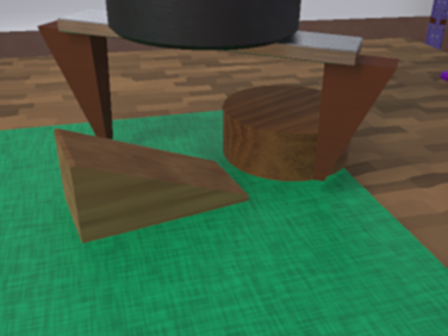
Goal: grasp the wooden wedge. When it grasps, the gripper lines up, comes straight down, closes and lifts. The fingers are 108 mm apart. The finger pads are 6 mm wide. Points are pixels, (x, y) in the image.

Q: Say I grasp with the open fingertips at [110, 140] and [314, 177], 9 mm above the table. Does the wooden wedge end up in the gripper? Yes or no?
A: No
